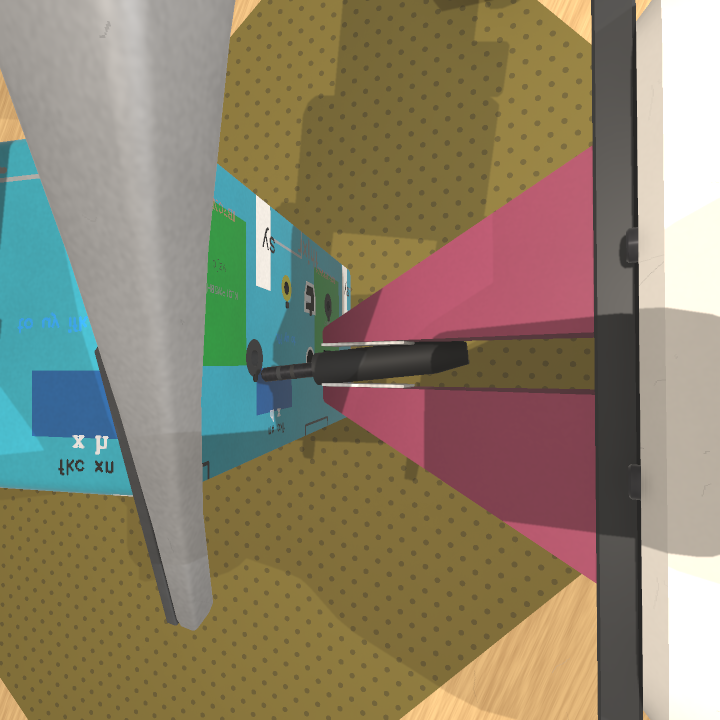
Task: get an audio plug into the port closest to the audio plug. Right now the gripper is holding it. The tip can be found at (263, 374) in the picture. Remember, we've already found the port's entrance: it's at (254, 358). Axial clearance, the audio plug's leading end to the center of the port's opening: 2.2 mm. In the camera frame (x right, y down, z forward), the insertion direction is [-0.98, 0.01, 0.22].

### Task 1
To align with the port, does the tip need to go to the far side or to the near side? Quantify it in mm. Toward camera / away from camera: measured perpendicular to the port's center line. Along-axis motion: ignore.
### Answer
Near side, 0.2 mm

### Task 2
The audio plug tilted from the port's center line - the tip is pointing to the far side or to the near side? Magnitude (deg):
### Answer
Far side, 3°

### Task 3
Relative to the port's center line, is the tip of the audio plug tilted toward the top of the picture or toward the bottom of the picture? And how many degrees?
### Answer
Down, 6°

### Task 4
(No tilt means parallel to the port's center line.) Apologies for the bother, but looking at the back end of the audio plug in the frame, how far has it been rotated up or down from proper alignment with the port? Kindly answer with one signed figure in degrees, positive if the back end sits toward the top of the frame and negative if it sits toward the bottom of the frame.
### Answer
+6°

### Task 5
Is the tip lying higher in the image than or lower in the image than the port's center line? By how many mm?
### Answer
Lower, 4.1 mm

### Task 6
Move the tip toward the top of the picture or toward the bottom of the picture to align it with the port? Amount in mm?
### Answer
Up, 4.1 mm

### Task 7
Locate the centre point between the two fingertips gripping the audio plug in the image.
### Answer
(328, 364)

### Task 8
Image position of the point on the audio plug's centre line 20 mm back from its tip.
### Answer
(341, 366)

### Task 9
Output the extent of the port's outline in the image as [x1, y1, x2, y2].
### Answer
[251, 349, 258, 366]

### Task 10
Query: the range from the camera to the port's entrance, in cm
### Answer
11.6 cm

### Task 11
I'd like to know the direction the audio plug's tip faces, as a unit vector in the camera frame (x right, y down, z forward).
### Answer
[-0.96, 0.11, 0.27]

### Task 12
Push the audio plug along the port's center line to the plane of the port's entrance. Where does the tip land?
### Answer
(255, 374)

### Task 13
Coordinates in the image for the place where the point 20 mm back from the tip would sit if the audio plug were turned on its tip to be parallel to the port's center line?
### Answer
(343, 374)

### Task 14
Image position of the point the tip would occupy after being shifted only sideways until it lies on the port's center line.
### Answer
(263, 358)
